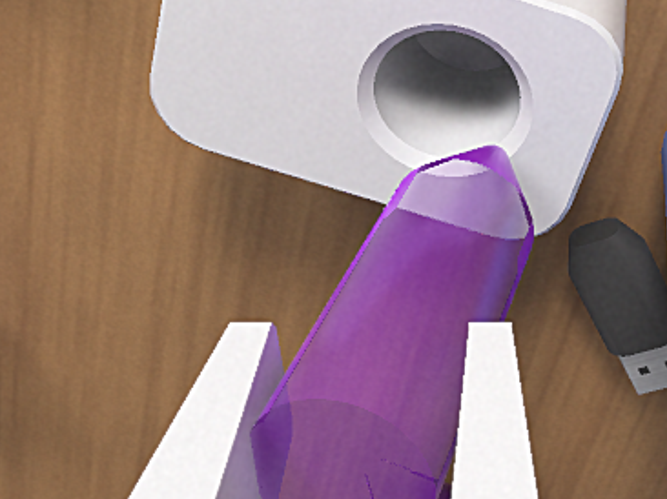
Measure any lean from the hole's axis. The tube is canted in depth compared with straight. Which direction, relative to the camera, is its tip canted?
Away from the camera

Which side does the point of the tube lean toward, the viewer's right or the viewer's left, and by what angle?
The viewer's right, 7°

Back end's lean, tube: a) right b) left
b

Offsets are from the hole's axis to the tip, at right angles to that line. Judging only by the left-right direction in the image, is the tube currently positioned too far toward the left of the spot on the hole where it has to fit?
No

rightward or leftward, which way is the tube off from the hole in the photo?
rightward

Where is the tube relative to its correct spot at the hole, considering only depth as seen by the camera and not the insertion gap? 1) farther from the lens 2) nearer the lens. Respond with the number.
1

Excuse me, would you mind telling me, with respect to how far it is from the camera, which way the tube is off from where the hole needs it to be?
Too far from the camera

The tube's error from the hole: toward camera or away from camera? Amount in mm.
Away from camera, 5.7 mm.
